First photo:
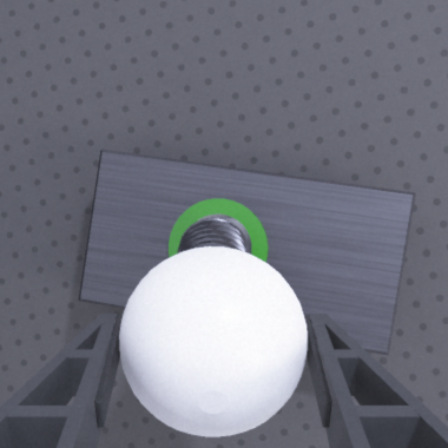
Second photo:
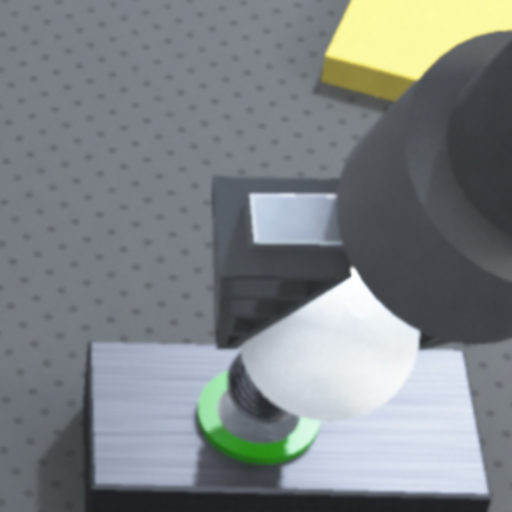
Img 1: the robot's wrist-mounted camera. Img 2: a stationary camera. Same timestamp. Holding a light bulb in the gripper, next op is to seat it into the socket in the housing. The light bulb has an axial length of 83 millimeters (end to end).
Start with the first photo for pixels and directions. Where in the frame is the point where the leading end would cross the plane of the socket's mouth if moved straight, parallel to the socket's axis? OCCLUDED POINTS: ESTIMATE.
(217, 248)

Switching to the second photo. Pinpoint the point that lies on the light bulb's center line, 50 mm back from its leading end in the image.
(319, 339)

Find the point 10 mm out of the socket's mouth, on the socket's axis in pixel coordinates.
(262, 390)

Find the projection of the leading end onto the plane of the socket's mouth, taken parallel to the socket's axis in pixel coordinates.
(259, 411)

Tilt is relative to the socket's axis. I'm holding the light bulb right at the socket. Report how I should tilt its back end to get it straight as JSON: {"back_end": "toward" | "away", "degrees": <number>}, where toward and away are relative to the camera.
{"back_end": "away", "degrees": 22.9}

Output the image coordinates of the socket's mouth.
(258, 411)

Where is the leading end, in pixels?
(263, 385)

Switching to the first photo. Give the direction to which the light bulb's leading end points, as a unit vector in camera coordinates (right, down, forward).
[0.00, -0.46, 0.89]

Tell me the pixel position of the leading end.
(213, 248)

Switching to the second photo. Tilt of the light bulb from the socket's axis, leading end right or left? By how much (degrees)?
Left, 15.7°

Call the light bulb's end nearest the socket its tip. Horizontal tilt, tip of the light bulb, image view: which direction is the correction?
Right

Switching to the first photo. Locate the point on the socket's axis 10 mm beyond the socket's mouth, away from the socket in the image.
(213, 248)

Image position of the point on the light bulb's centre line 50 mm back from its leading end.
(213, 325)

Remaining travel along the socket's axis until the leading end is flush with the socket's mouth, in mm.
13 mm

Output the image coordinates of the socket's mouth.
(217, 248)

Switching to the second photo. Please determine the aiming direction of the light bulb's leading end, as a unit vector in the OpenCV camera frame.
[-0.19, 0.30, 0.94]
